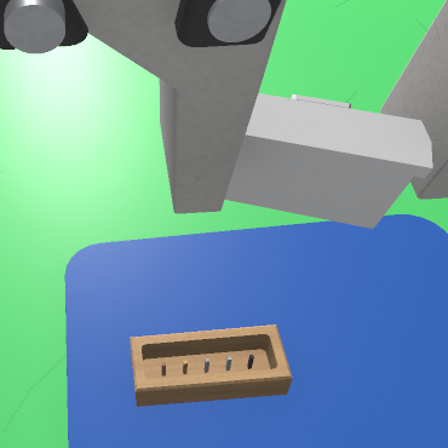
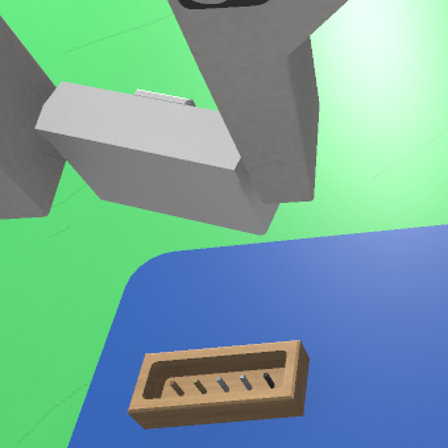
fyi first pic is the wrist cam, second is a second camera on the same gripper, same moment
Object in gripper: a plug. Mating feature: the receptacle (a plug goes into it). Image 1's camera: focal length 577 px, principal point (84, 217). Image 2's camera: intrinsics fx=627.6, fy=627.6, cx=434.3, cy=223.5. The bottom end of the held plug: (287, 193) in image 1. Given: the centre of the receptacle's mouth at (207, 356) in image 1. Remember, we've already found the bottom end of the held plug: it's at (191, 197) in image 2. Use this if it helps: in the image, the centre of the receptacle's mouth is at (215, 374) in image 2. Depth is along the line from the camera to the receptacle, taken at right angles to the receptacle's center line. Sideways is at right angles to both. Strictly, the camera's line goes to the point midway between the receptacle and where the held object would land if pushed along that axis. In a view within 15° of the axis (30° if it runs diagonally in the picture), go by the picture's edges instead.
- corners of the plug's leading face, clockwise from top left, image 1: (207, 159), (374, 191), (374, 230), (200, 196)
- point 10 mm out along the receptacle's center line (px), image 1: (211, 328)
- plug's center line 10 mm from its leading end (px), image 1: (308, 150)
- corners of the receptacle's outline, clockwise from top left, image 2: (152, 361), (287, 349), (282, 387), (140, 399)
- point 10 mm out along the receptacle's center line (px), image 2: (192, 344)
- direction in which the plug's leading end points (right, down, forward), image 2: [0.03, 0.52, 0.85]
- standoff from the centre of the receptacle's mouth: 38 mm
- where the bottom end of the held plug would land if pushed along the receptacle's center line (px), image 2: (275, 347)
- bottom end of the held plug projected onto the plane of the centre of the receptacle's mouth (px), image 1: (256, 331)
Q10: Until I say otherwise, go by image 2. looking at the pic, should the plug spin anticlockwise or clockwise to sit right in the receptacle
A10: anticlockwise
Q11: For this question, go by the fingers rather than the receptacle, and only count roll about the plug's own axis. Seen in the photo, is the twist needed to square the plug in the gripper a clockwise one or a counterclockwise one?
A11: It's a counterclockwise twist.
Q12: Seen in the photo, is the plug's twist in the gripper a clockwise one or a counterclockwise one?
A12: It's a clockwise twist.
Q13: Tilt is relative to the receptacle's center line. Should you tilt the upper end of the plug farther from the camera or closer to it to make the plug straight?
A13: farther
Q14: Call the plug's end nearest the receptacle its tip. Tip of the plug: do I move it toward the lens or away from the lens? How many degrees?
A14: Toward the lens, 11°
